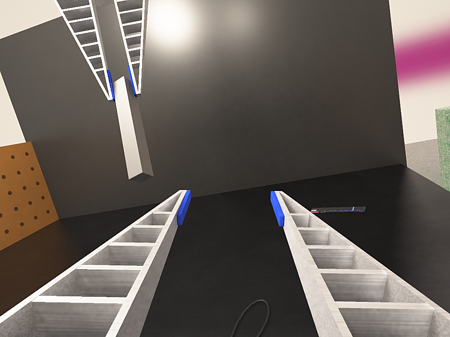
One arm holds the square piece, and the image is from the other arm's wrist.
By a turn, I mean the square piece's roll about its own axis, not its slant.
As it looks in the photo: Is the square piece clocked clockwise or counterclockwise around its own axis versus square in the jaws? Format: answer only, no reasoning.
Counterclockwise
